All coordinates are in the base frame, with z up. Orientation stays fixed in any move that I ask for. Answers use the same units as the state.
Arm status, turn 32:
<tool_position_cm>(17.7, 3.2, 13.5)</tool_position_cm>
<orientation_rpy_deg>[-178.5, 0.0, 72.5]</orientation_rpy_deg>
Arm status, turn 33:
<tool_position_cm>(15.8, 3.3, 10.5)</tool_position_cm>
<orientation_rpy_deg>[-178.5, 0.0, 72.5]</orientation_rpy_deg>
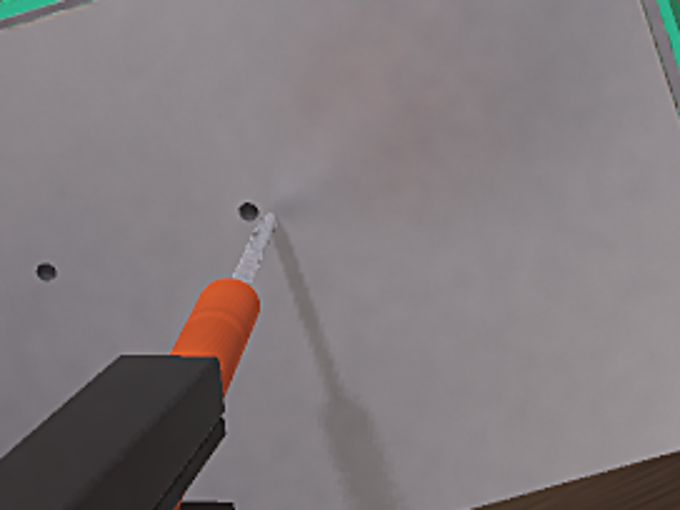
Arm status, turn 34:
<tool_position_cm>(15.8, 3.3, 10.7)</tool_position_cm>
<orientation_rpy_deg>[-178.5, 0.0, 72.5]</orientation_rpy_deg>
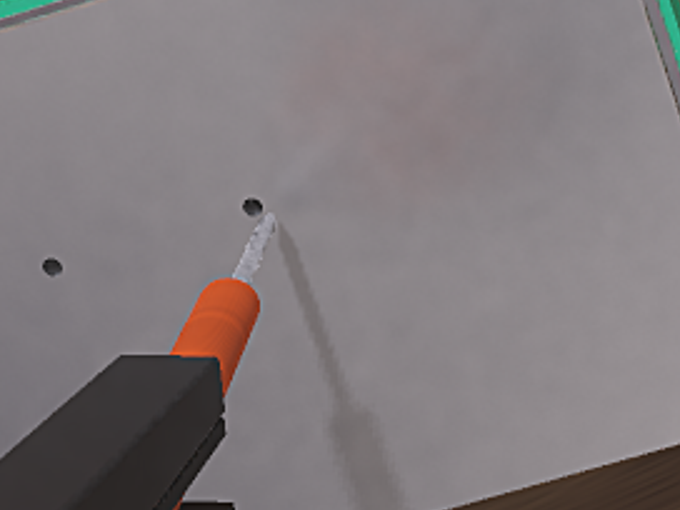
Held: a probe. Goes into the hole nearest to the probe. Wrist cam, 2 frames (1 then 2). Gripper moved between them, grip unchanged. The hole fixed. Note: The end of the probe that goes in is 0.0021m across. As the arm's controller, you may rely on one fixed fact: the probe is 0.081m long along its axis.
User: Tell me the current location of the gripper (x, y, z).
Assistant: (15.8, 3.3, 10.7)

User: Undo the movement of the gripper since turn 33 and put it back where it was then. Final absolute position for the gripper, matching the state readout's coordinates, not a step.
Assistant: (15.8, 3.3, 10.5)
